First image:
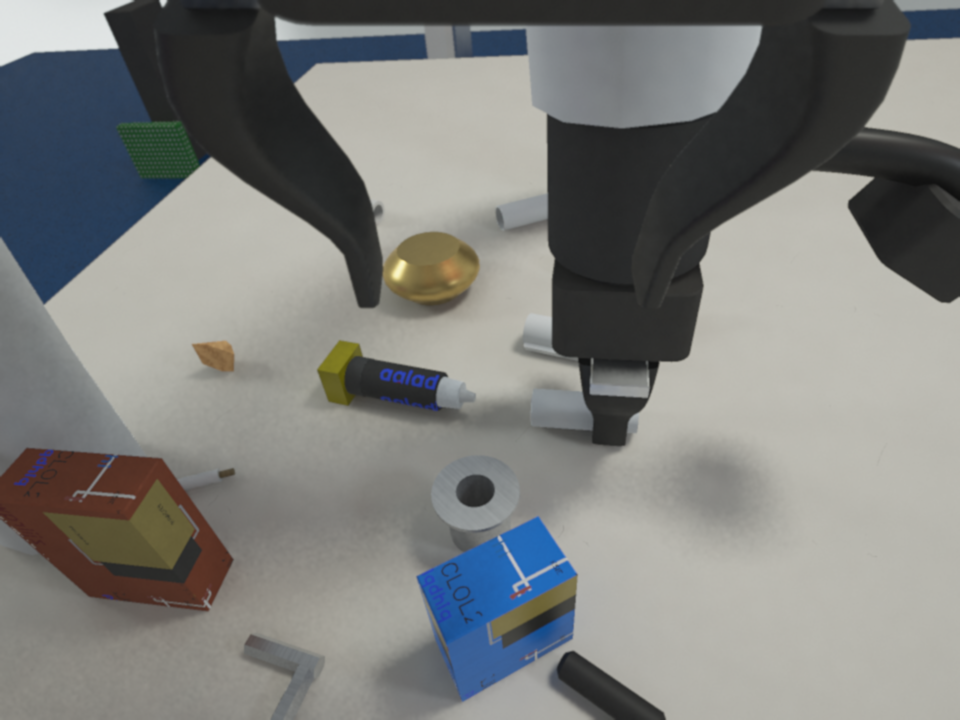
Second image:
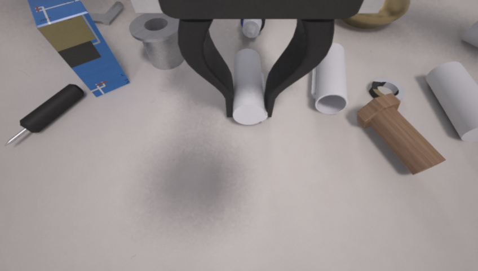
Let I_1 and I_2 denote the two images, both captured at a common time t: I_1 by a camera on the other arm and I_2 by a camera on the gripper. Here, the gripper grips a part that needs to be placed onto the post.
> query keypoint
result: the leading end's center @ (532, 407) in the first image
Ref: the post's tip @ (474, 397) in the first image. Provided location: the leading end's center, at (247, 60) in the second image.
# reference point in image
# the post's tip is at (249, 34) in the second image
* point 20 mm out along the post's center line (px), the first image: (512, 405)
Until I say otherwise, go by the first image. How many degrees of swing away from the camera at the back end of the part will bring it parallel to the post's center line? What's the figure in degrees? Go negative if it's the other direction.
-6
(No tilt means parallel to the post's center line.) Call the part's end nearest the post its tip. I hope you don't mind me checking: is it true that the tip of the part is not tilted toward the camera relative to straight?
No
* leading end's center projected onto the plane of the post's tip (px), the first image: (475, 396)
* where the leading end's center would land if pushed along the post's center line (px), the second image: (252, 36)
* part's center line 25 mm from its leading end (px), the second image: (247, 84)
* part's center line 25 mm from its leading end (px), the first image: (584, 410)
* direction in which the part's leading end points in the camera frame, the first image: [-0.98, -0.05, 0.18]
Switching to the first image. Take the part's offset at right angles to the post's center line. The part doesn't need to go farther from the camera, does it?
No, it doesn't.
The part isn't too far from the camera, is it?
Yes, it is.
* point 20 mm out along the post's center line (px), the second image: (246, 50)
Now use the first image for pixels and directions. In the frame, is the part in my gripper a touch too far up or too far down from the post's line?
up
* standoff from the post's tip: 29.6 mm
